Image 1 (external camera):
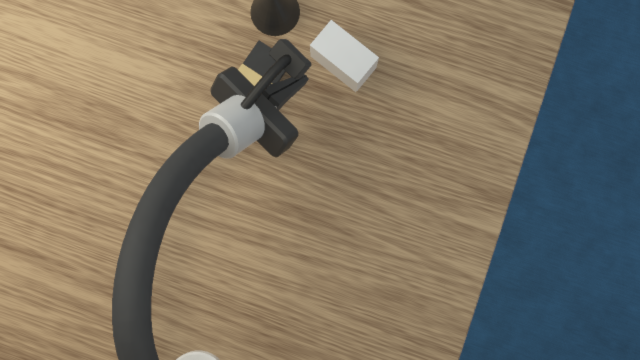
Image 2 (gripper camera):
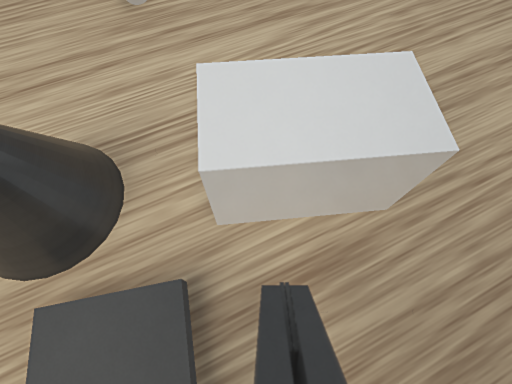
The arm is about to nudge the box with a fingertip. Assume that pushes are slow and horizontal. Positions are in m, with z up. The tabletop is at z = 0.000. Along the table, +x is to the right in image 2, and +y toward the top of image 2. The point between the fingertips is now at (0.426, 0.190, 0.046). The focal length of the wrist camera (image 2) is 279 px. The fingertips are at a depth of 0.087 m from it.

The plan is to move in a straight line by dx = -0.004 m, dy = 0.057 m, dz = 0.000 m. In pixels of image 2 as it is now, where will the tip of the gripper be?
(267, 144)

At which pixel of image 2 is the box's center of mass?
(304, 146)

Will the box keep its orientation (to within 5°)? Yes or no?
No

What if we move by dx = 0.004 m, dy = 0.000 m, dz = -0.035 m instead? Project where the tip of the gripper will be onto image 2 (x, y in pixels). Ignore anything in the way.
(283, 304)

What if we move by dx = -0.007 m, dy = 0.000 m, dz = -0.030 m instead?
(258, 304)

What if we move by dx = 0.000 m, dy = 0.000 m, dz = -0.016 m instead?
(278, 302)
